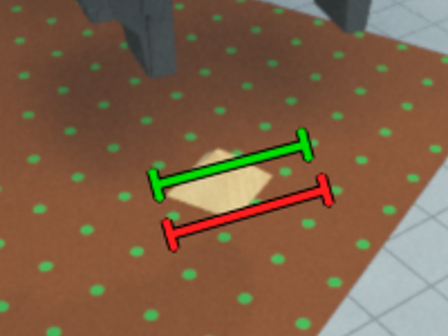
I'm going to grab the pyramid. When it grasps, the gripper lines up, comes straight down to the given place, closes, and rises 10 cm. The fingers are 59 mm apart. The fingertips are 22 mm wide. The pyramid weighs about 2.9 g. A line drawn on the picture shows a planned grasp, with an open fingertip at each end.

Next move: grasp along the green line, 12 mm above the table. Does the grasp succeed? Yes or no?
No
